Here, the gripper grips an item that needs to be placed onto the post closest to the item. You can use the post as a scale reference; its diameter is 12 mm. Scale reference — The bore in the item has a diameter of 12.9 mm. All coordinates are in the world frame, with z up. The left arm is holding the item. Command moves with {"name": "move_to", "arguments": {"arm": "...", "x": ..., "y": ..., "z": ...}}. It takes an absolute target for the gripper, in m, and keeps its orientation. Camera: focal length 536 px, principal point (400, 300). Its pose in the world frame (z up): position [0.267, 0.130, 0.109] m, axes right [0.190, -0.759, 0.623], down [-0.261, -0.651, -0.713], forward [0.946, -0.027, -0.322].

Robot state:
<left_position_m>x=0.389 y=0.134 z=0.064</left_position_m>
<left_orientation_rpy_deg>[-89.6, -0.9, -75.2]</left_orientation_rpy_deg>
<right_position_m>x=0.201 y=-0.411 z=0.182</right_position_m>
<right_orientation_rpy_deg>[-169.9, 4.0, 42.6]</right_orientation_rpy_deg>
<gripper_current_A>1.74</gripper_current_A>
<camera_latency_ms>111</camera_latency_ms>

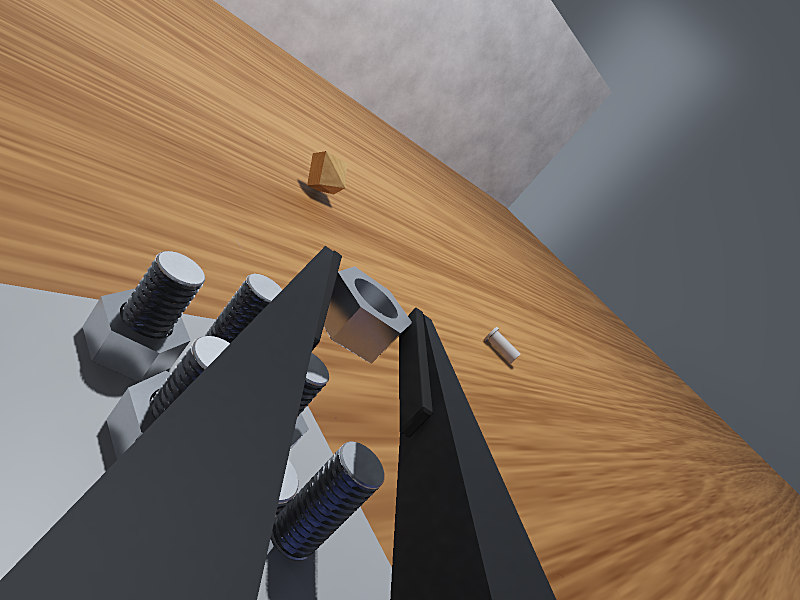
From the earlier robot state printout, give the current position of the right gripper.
x=0.201 y=-0.411 z=0.182
